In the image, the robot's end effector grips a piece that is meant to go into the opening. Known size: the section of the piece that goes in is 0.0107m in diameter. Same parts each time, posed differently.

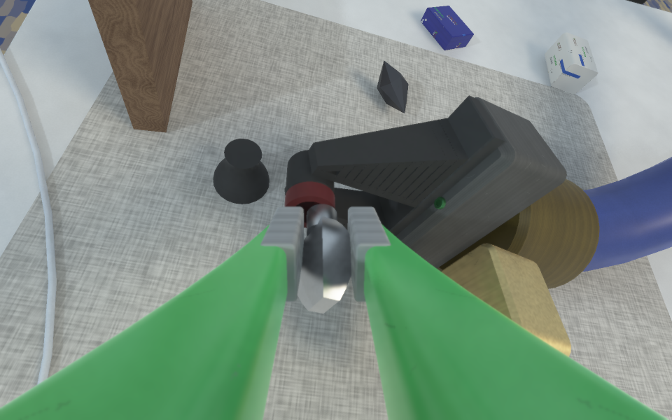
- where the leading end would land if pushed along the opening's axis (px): (321, 212)
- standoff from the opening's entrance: 0 mm

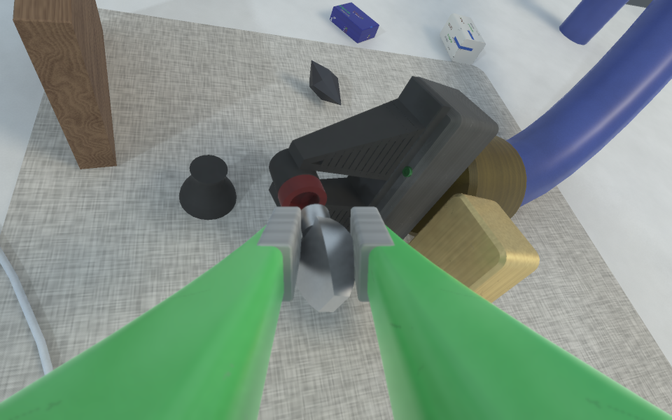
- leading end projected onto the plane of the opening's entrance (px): (304, 191)
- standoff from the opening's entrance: 11 mm

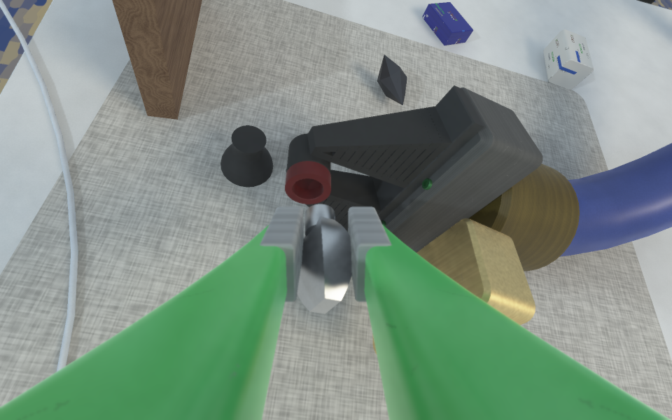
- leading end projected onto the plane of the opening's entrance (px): (320, 180)
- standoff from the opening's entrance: 16 mm

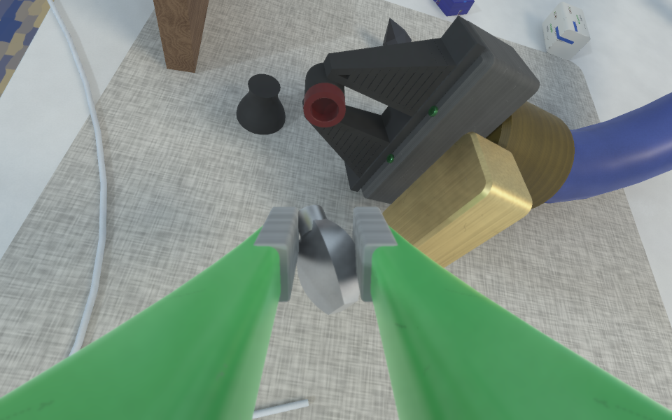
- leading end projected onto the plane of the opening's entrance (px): (312, 120)
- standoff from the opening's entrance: 52 mm
